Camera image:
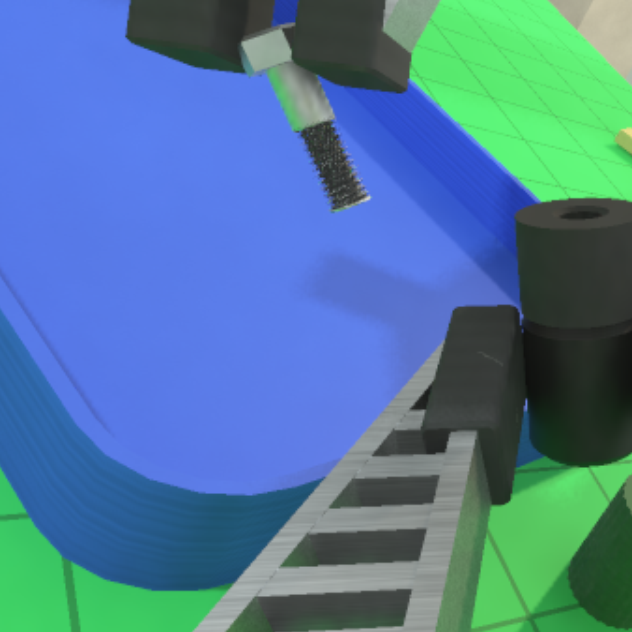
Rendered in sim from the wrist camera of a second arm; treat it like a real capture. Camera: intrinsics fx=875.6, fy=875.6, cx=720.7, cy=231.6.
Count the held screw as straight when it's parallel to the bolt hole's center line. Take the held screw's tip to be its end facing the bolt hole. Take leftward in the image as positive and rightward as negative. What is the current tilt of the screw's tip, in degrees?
-17°
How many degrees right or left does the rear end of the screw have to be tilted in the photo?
17° right.
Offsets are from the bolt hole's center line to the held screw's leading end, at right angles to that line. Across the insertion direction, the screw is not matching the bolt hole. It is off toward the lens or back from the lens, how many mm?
Toward the lens, 5 mm.
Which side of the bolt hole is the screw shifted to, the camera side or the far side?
The camera side, 5 mm.
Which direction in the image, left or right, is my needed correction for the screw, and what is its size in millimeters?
Right, 27 mm
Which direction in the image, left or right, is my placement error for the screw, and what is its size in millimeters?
Left, 27 mm
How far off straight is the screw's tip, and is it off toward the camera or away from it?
6°, toward the camera
